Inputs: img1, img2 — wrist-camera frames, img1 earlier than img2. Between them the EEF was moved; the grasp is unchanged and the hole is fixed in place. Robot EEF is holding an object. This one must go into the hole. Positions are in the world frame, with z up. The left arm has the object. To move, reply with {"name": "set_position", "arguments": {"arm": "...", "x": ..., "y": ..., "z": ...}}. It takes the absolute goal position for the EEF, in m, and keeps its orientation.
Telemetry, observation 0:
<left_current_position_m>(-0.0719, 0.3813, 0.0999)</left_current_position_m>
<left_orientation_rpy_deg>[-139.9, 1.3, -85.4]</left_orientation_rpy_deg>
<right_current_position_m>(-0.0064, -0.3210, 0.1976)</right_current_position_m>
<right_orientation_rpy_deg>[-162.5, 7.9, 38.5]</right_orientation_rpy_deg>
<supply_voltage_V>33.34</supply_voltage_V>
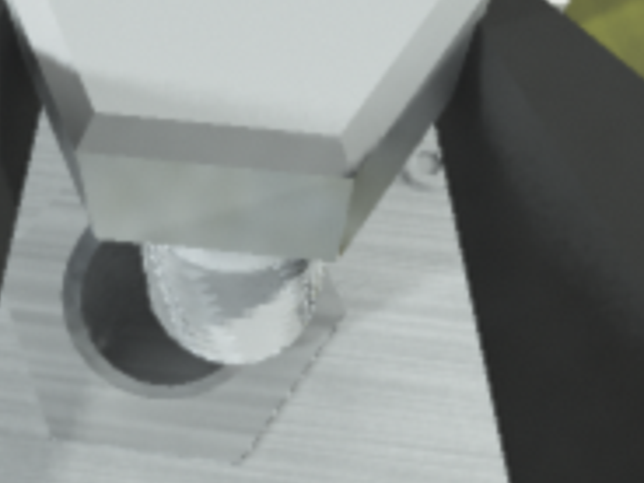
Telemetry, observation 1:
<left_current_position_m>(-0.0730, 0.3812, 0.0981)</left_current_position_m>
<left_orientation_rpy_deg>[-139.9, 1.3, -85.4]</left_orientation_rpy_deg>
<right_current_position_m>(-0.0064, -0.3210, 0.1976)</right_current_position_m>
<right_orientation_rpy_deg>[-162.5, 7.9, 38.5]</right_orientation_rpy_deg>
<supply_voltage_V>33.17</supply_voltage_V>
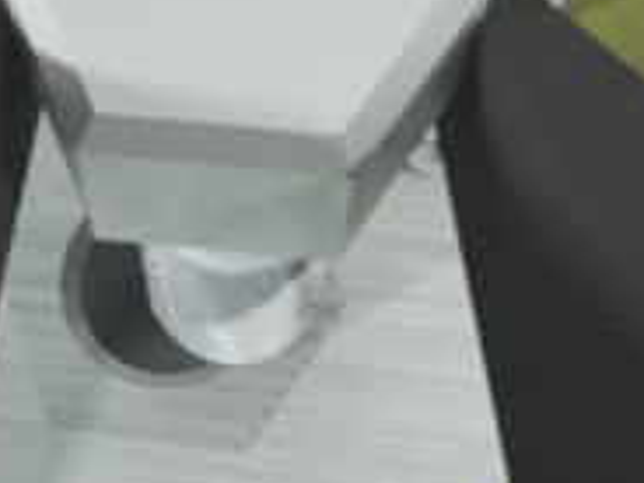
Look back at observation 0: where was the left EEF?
(-0.0719, 0.3813, 0.0999)

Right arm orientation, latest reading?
[-162.5, 7.9, 38.5]

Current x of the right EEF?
-0.0064 m
